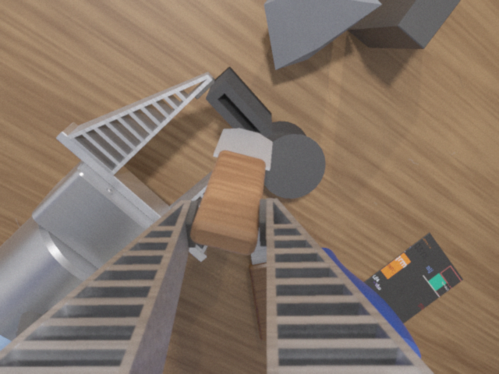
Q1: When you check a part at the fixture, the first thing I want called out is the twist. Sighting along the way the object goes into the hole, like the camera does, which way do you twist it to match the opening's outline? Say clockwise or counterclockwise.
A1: clockwise

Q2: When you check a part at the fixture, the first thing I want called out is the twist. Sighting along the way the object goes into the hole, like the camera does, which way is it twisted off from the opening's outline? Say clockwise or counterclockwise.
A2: counterclockwise

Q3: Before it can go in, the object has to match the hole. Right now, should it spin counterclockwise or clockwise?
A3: clockwise

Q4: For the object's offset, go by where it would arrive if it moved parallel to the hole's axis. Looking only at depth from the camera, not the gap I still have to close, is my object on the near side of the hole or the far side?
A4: It's on the far side.

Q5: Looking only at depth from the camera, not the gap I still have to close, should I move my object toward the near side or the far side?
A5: Toward the near side.

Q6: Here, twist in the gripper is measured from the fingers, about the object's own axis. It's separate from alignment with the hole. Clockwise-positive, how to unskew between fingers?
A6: -16°

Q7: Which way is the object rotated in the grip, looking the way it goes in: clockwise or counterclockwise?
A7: clockwise

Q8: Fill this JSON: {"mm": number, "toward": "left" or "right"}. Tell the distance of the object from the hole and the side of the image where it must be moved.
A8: {"mm": 6.1, "toward": "left"}

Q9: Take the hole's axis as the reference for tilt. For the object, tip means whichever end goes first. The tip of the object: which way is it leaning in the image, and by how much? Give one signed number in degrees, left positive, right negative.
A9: -3°

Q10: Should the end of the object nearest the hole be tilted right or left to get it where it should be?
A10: left

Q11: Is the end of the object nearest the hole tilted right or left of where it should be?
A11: right
